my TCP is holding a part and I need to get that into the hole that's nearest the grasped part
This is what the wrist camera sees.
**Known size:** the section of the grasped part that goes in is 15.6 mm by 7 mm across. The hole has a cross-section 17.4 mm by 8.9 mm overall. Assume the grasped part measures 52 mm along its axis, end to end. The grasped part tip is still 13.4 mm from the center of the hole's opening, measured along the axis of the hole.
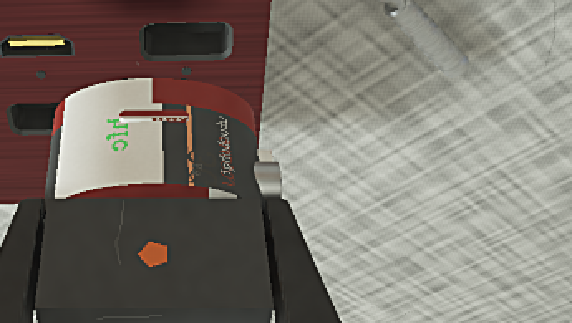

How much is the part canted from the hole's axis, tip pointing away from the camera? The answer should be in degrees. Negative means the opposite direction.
1.6
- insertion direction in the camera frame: [0.00, -0.72, 0.70]
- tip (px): [154, 89]
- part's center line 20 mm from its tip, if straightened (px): [154, 170]
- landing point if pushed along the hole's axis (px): [154, 43]

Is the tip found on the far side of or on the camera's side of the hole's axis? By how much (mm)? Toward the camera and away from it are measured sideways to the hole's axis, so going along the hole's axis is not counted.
0 mm

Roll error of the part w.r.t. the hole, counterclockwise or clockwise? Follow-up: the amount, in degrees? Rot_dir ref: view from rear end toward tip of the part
2.0° clockwise

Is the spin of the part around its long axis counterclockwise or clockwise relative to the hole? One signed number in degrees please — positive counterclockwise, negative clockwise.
-2.0
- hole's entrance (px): [186, 41]

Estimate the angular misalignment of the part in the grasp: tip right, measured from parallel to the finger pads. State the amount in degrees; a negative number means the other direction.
0.0
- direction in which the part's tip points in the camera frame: [0.00, -0.70, 0.72]

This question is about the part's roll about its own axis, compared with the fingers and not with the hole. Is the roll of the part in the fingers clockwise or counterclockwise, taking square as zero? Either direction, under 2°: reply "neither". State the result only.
neither
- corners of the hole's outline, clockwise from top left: [143, 26], [229, 24], [227, 56], [144, 58]
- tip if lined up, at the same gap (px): [188, 88]
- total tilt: 1.6°
